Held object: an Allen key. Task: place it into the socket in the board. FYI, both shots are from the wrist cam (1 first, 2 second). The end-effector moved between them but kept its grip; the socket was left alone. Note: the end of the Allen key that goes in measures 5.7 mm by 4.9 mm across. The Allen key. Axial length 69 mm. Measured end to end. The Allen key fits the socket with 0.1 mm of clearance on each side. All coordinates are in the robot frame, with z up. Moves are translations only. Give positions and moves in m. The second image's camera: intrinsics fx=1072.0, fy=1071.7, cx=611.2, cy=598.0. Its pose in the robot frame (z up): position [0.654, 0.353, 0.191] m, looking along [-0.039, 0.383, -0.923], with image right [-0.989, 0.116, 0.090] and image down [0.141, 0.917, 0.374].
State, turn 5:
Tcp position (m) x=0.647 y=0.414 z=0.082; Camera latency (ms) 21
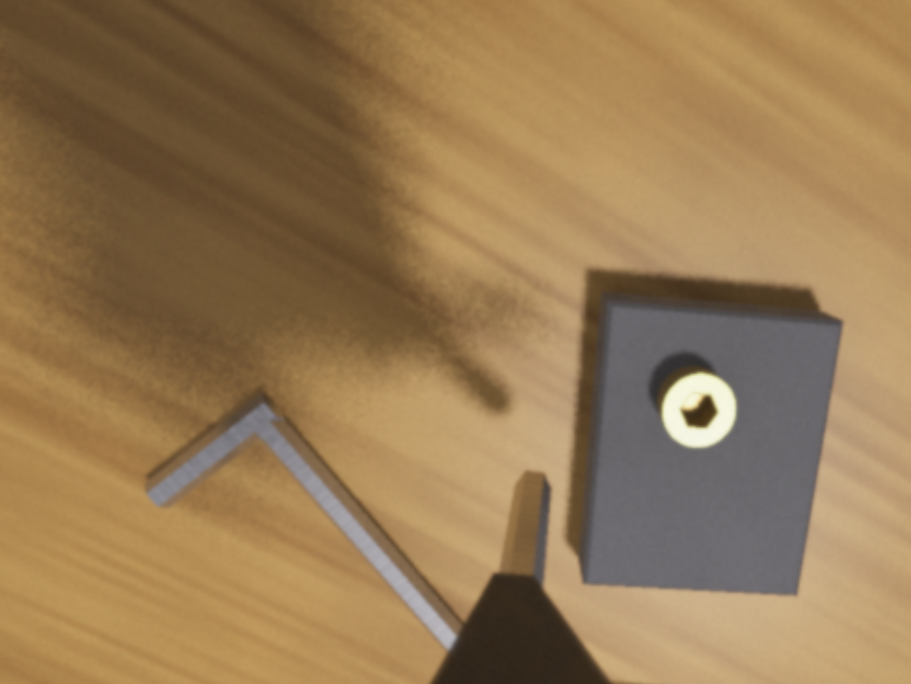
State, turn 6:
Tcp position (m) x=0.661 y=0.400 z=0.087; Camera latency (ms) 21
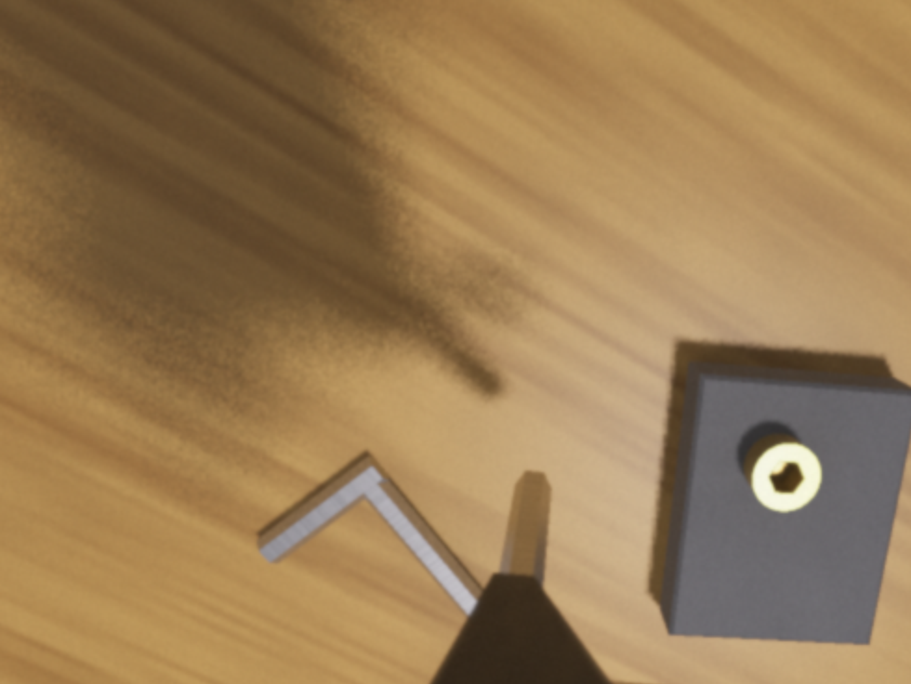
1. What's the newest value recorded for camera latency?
21 ms
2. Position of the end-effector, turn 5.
x=0.647 y=0.414 z=0.082
